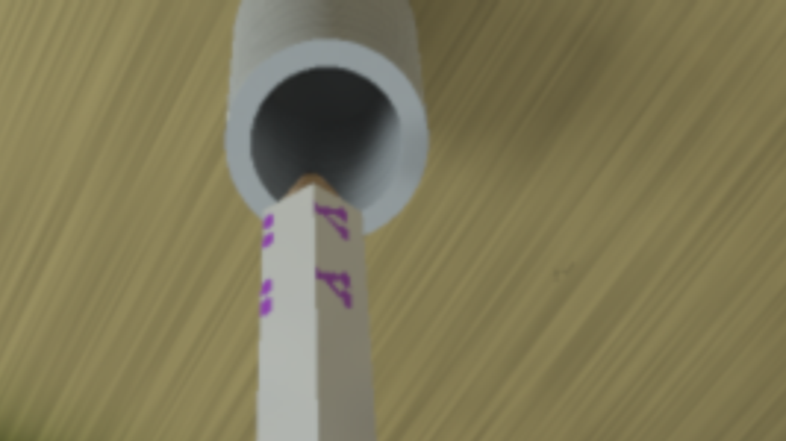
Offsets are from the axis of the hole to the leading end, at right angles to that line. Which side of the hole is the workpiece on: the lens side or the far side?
the lens side
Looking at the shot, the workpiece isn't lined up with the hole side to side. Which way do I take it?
Right
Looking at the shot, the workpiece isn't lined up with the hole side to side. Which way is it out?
Left
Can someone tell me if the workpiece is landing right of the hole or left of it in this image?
It's landing left of it.
